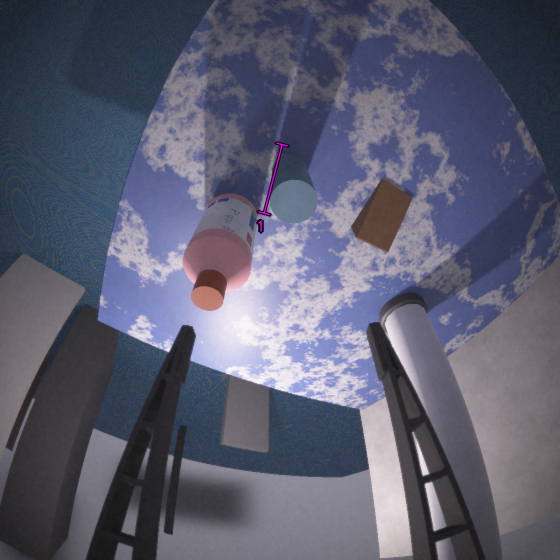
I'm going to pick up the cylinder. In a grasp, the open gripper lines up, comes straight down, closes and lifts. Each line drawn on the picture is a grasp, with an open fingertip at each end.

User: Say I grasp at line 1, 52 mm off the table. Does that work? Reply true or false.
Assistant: false
